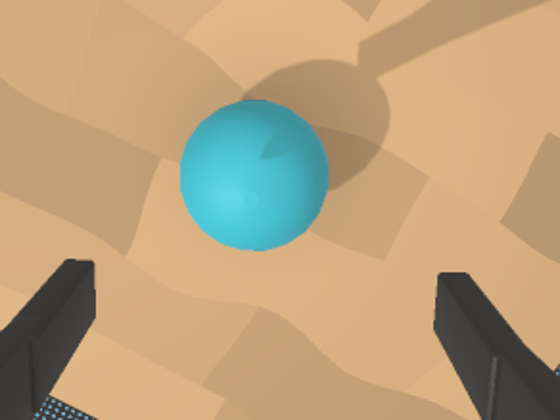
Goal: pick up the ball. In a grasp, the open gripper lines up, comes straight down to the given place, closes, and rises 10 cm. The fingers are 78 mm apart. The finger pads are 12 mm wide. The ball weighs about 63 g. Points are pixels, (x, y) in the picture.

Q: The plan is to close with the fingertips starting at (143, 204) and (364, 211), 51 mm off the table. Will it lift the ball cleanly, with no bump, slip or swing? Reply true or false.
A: false
